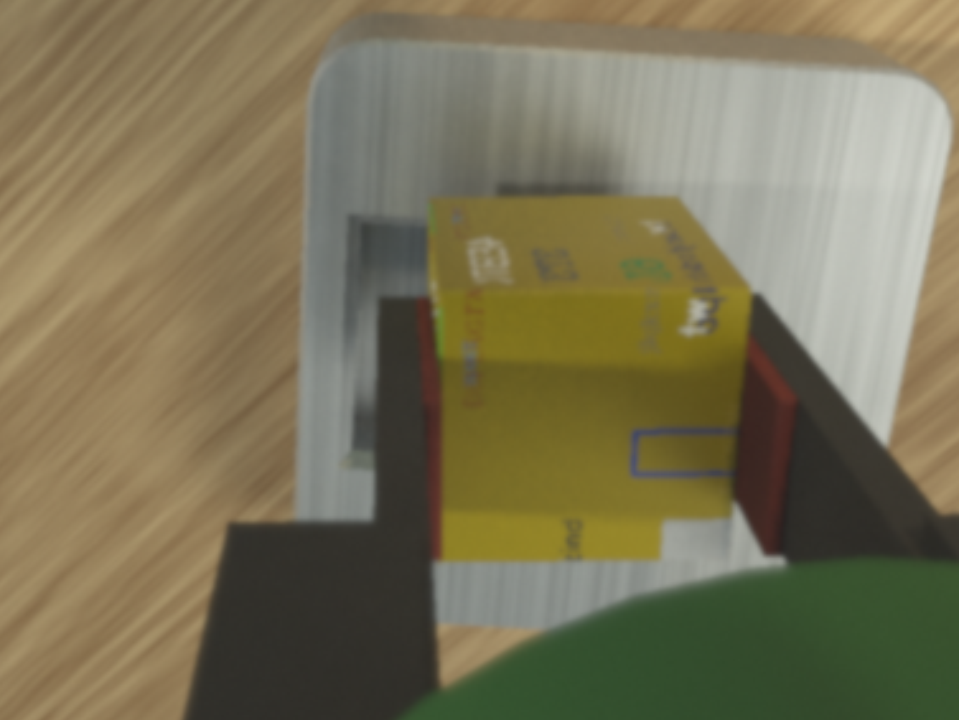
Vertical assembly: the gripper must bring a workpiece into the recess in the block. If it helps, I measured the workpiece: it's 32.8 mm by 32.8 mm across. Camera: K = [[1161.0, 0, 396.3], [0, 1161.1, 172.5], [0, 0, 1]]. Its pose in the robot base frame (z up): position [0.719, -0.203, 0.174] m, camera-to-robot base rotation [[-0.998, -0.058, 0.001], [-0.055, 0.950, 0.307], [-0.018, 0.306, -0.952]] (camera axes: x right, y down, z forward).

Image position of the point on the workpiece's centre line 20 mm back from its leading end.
(571, 376)
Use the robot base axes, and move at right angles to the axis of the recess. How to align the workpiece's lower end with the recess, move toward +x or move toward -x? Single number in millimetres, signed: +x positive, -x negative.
7.9
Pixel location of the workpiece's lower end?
(548, 311)
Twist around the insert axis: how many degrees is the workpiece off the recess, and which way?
4°, counterclockwise
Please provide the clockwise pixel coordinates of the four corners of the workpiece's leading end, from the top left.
(428, 196), (676, 194), (662, 418), (428, 421)
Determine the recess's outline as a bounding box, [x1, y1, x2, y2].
[350, 227, 623, 471]
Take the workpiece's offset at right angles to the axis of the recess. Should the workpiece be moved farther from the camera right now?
Yes
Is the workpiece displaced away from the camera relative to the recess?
No
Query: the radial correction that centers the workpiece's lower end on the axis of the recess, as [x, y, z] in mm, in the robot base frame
[7.9, 10.8, 0.0]
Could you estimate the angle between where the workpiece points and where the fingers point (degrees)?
0
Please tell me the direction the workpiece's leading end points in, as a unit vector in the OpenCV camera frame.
[-0.01, -0.28, 0.96]
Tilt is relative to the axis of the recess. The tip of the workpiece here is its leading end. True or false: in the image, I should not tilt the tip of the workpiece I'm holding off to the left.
True
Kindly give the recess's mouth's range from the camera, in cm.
17.1 cm
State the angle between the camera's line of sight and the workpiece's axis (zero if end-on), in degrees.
24
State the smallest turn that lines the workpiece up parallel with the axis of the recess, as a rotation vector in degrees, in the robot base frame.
[-2, 1, 0]
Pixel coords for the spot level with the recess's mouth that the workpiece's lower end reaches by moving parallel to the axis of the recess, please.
(543, 288)
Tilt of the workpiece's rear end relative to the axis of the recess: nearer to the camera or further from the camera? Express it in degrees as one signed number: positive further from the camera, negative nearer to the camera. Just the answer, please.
-1
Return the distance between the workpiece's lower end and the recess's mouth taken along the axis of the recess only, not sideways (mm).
7.6
